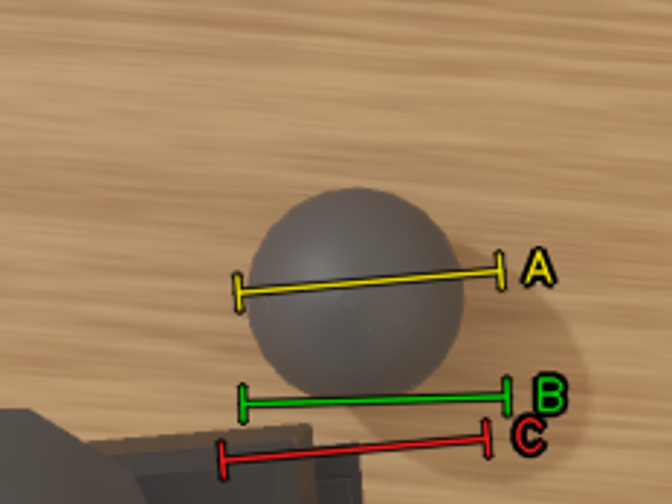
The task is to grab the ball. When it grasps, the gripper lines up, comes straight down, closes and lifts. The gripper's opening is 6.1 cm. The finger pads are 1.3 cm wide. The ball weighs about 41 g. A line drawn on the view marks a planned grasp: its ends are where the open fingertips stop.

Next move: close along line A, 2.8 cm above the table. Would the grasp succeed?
Yes.
